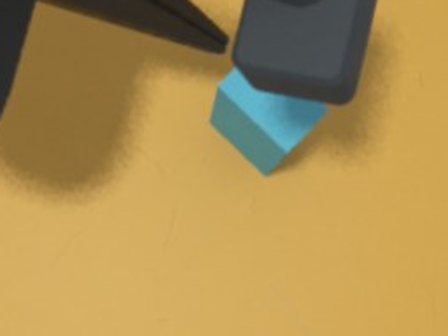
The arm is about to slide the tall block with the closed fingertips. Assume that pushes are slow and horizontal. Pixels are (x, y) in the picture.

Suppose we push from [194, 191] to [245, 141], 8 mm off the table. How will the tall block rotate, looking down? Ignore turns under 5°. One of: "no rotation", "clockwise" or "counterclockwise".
no rotation
